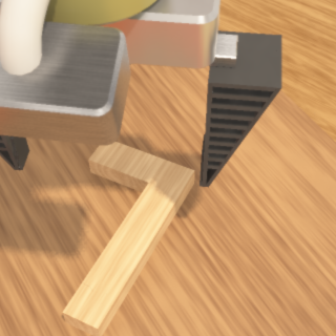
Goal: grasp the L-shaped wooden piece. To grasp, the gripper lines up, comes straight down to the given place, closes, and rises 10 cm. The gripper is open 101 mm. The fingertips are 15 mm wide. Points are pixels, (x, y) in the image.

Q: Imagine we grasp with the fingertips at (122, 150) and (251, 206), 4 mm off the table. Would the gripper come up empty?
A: Yes.
